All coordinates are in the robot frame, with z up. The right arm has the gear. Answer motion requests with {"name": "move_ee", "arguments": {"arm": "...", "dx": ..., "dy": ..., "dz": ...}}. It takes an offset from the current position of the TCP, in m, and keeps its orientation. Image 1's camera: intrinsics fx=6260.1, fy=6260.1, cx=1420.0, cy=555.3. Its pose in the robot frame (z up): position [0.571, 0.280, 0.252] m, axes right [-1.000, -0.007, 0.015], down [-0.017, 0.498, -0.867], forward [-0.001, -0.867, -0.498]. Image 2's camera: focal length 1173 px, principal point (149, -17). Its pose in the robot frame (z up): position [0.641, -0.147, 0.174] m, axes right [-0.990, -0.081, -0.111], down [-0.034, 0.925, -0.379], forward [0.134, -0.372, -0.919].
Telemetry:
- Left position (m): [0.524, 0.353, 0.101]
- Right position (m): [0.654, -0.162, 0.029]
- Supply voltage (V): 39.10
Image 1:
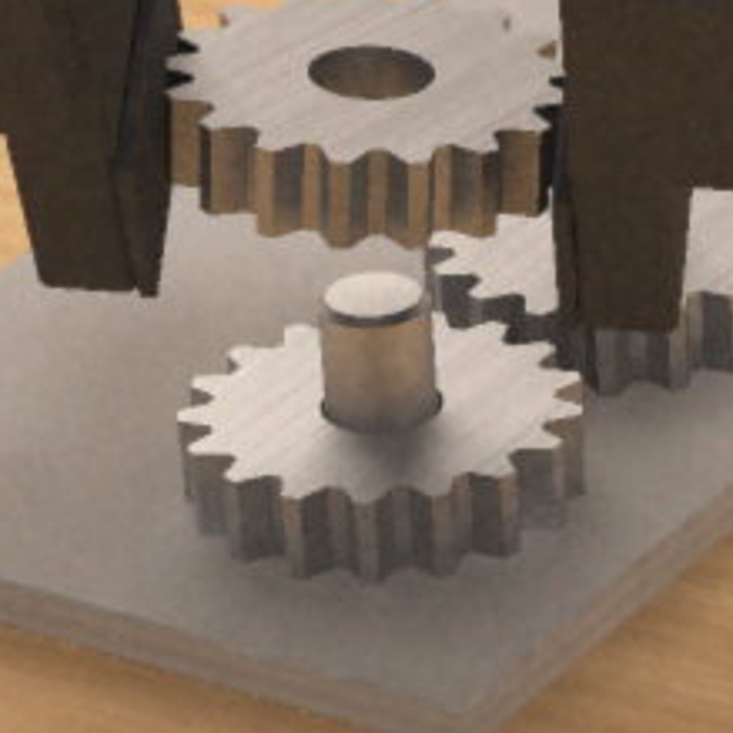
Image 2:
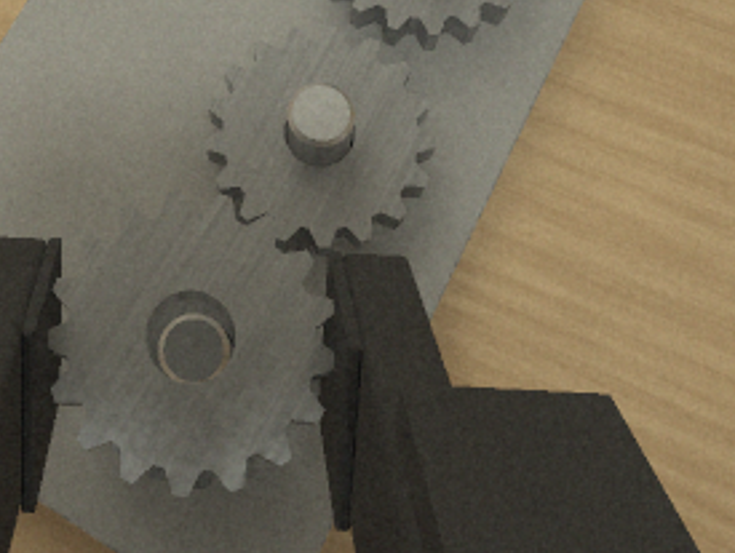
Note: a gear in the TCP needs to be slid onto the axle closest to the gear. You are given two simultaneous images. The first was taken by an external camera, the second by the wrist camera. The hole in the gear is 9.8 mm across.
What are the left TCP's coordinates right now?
[0.524, 0.353, 0.101]

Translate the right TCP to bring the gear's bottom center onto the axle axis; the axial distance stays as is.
{"name": "move_ee", "arguments": {"arm": "right", "dx": 0.001, "dy": 0.000, "dz": 0.000}}

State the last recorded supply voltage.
39.10 V

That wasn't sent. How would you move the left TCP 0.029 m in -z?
{"name": "move_ee", "arguments": {"arm": "left", "dx": 0.000, "dy": 0.000, "dz": -0.029}}
